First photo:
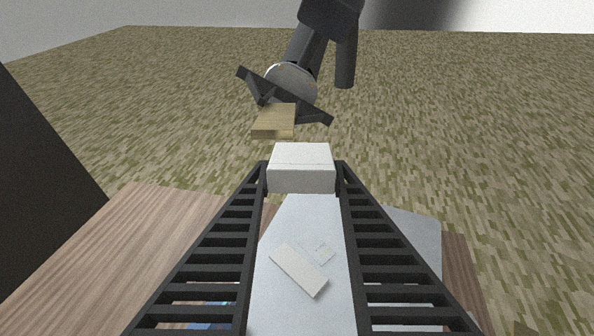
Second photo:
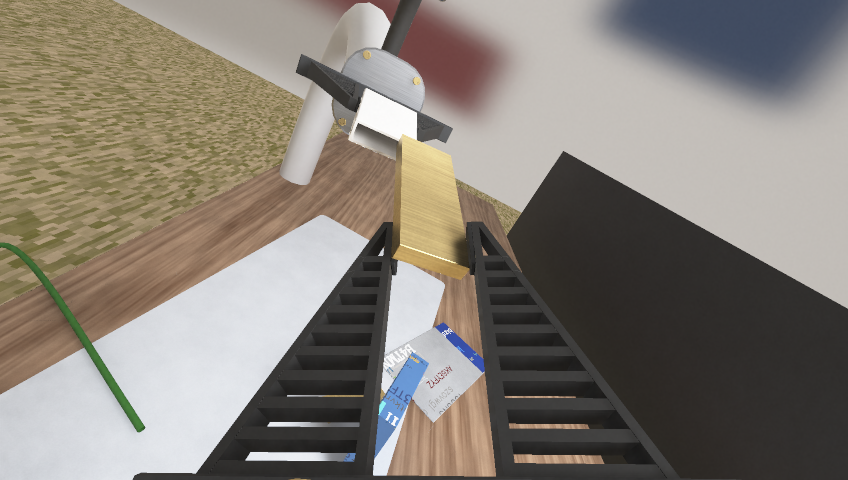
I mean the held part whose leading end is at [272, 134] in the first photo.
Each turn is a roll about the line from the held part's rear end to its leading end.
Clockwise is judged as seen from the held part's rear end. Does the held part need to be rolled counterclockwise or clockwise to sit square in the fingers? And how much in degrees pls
counterclockwise, 28 deg
